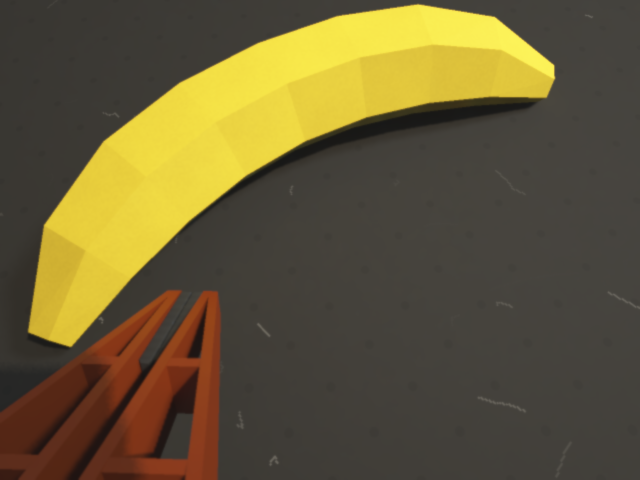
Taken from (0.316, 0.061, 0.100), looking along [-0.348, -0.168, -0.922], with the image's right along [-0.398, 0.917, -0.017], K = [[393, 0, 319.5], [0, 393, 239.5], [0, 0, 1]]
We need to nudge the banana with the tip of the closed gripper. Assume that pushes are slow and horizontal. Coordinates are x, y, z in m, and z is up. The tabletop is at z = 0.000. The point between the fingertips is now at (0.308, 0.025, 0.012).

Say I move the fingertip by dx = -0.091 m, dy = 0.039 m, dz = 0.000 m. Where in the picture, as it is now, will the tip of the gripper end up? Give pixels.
(465, 74)

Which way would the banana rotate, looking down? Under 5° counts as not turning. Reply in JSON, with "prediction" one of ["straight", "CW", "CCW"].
{"prediction": "CCW"}
